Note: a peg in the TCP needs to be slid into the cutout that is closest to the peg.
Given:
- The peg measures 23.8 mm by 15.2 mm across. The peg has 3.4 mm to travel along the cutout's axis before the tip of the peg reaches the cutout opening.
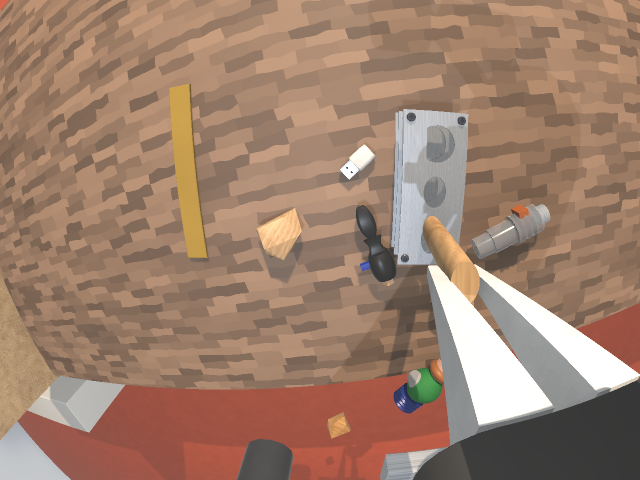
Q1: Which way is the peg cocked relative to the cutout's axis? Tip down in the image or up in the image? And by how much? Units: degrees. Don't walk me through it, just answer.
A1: Down, 2°
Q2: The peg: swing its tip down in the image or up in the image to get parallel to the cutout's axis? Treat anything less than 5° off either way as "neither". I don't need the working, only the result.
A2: neither
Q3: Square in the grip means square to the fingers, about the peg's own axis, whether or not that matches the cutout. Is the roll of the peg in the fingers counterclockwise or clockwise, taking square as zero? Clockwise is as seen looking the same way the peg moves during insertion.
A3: Counterclockwise
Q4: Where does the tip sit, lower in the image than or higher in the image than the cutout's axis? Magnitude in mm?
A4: Higher, 7 mm
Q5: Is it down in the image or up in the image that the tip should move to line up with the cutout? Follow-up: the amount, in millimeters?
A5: Down, 7 mm
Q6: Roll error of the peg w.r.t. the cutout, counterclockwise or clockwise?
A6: Counterclockwise
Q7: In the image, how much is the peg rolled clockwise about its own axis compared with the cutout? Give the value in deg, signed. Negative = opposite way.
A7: -9
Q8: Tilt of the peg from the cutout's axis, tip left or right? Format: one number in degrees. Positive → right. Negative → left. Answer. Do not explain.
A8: 4
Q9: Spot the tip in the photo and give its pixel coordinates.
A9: [432, 231]
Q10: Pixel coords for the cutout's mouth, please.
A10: [431, 238]
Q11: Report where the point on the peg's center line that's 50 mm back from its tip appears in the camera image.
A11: [446, 253]
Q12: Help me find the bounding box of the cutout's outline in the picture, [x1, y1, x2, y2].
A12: [420, 223, 441, 253]
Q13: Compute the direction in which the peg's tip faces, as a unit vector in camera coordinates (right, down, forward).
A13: [0.16, -0.30, 0.94]
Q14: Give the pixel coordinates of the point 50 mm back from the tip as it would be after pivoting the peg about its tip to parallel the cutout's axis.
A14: [452, 256]
